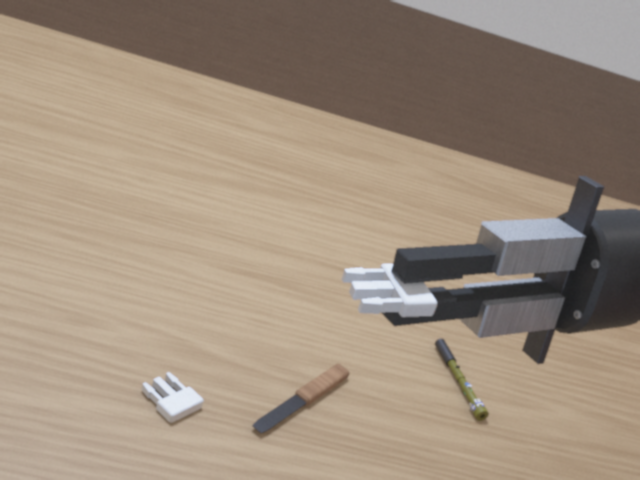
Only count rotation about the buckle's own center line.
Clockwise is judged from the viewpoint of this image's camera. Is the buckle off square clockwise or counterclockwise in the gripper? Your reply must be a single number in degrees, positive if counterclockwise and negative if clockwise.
-9

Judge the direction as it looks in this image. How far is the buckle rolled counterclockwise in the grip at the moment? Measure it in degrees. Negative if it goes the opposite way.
-9

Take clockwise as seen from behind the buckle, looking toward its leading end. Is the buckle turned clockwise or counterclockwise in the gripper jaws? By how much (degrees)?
9° counterclockwise

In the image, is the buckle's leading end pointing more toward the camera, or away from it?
Toward

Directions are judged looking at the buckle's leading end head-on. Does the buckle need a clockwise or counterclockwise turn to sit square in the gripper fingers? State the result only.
Counterclockwise
